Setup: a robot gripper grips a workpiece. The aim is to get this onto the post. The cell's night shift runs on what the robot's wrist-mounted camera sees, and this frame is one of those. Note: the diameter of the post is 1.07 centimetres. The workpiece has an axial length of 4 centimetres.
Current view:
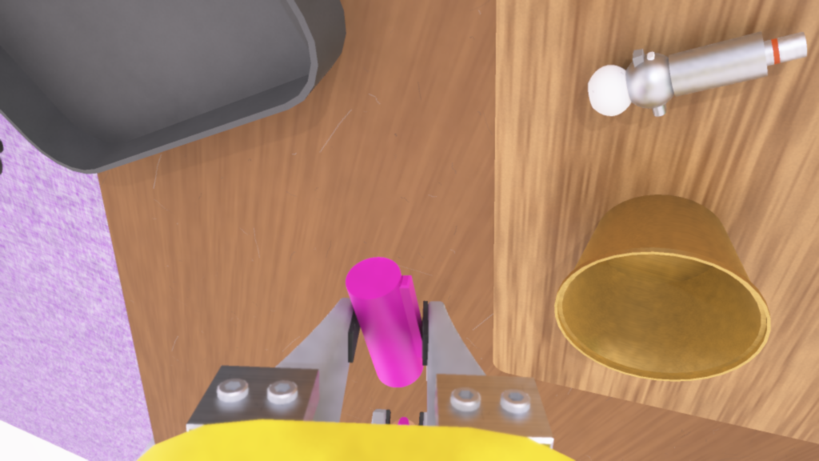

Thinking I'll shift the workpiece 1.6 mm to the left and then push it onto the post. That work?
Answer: No. That move goes the wrong way. Swing the workpiece's tail end 11 degrees to the right, pivoting on its leading end. Shift the workpiece 1.6 mm to the right. Then slide it straight on.
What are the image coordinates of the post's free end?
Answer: (403, 421)
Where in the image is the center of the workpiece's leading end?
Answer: (400, 367)
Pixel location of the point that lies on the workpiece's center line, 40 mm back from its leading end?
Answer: (373, 277)
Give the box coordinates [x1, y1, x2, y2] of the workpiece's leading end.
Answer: [376, 347, 423, 388]
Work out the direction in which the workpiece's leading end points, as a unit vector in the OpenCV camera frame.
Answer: [0.16, 0.73, 0.67]
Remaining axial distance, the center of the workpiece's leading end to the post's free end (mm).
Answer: 31.3 mm
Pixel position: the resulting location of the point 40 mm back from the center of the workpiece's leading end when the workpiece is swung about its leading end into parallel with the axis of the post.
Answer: (401, 275)
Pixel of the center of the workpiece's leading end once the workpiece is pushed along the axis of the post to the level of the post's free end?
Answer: (399, 421)
